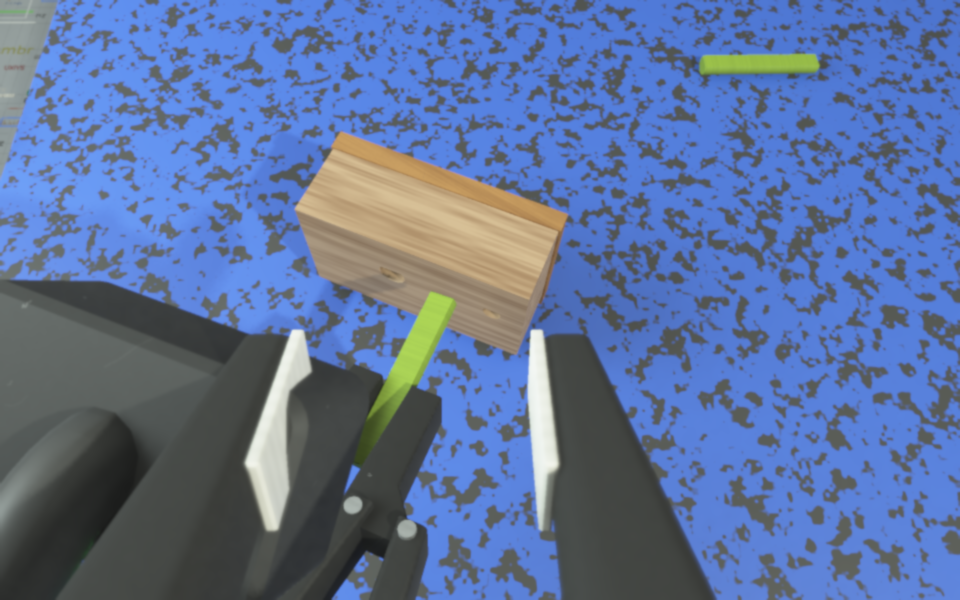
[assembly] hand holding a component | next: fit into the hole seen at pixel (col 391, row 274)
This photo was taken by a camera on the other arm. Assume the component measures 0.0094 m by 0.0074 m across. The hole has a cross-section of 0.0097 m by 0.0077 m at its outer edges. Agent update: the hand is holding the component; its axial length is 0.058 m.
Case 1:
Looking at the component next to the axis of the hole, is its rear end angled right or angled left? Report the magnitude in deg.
0°
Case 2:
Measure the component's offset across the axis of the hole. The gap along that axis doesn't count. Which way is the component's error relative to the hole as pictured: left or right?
Right
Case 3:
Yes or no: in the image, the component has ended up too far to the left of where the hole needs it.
No
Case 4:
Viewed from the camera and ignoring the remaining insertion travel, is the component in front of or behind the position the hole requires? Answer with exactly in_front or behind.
in_front
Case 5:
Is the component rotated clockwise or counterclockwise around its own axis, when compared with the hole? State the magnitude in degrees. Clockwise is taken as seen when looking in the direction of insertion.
7° counterclockwise
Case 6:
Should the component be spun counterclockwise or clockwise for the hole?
Clockwise
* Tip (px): [443, 298]
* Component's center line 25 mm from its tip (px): [410, 366]
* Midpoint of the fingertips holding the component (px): [397, 393]
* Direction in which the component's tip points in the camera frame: [0.38, -0.83, 0.41]
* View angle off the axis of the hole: 67°
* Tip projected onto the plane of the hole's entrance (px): [458, 267]
